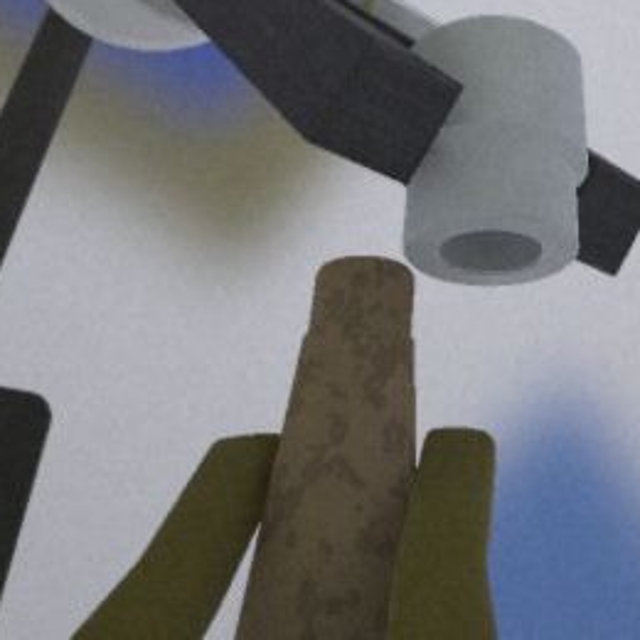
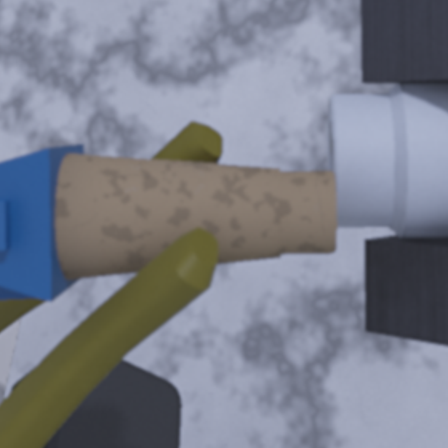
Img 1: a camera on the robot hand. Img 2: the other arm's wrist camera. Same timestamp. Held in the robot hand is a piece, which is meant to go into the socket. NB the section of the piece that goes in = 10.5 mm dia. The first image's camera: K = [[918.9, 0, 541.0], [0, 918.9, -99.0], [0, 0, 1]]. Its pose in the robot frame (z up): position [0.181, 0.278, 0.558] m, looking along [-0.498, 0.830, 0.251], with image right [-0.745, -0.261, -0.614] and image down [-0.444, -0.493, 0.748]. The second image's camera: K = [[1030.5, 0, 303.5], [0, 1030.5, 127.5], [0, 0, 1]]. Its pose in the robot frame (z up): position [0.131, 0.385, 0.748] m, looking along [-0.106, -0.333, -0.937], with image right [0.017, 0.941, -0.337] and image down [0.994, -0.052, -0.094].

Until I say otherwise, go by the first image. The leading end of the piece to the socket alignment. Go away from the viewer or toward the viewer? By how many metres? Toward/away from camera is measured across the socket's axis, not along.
0.0057 m toward
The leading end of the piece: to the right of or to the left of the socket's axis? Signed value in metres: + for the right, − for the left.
-0.0130
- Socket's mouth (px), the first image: (490, 254)
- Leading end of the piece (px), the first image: (366, 274)
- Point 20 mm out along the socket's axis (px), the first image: (487, 475)
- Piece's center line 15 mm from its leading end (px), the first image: (349, 431)
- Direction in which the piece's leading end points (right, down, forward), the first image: [-0.02, -0.73, 0.69]
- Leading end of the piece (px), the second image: (334, 212)
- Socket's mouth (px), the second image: (330, 161)
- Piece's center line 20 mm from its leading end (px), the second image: (175, 214)
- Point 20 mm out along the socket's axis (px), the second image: (185, 163)
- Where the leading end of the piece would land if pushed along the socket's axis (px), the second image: (336, 211)
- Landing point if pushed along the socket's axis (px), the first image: (366, 272)
